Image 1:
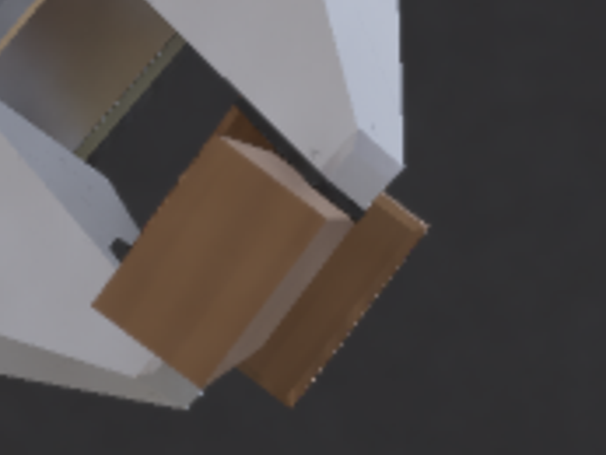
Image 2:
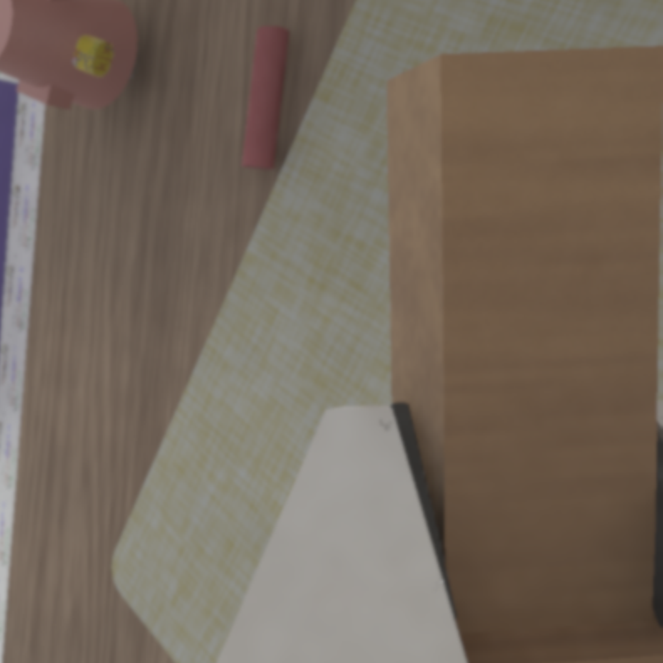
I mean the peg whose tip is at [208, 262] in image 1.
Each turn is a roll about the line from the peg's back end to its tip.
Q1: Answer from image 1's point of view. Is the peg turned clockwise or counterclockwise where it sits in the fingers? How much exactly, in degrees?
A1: Counterclockwise, 5°
